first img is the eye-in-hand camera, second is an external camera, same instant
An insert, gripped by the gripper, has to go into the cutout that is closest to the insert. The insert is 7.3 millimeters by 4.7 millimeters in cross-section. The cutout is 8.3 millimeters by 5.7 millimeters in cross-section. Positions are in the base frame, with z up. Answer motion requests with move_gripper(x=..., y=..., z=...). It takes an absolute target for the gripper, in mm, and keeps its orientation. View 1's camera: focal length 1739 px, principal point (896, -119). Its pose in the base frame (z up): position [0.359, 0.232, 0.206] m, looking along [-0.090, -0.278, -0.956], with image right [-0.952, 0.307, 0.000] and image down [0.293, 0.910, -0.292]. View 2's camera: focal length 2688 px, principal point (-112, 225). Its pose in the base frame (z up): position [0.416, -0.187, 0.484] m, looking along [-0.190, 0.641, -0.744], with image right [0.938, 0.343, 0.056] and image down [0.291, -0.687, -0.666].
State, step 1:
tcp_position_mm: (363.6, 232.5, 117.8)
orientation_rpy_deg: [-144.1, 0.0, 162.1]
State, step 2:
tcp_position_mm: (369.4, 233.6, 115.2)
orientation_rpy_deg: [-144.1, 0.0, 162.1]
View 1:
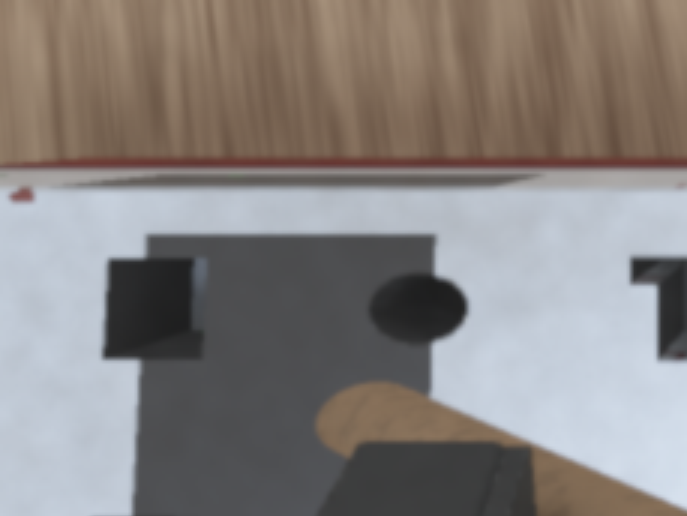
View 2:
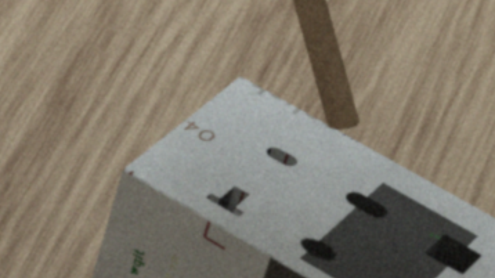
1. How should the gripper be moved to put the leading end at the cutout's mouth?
move_gripper(x=371.3, y=223.9, z=87.2)
